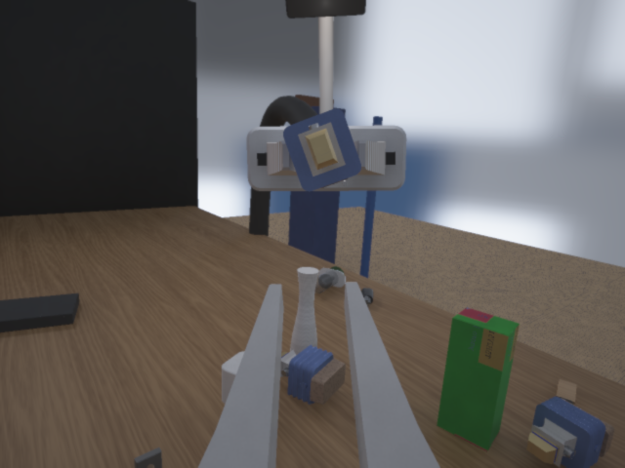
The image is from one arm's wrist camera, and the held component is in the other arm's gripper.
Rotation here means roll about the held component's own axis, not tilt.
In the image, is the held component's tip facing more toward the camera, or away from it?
Toward
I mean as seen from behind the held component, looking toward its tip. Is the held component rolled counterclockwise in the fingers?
No
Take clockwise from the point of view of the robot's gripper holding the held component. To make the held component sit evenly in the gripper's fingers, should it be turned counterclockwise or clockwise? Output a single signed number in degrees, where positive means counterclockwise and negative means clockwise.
19.7
